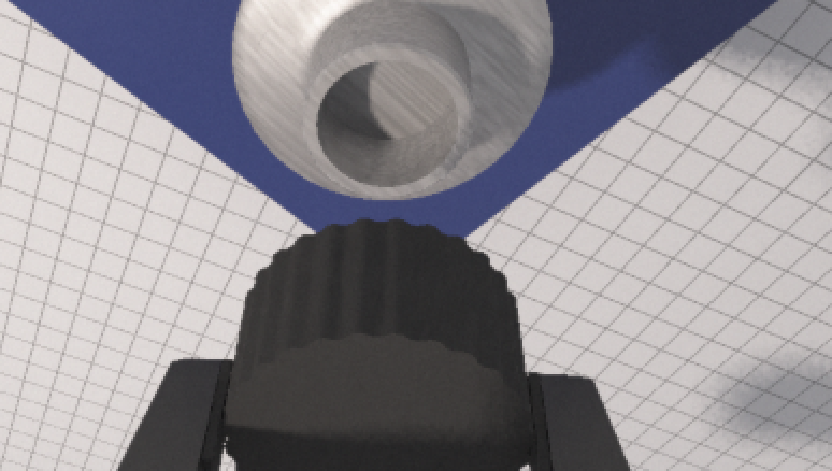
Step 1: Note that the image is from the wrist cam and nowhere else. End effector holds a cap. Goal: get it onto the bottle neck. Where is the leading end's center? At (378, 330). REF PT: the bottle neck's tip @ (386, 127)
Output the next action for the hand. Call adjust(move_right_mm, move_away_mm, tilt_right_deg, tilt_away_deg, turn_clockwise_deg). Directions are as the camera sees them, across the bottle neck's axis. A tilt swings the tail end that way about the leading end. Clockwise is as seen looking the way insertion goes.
adjust(0.1, 0.3, 0, 0, 0)
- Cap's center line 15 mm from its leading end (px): (376, 401)
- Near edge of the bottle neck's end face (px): (389, 48)
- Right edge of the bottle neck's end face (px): (470, 128)
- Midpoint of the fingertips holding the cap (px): (377, 377)

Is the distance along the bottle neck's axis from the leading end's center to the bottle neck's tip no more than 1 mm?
No
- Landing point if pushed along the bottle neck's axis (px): (386, 126)
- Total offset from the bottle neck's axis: 0.3 mm
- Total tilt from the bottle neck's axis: 0.4 deg
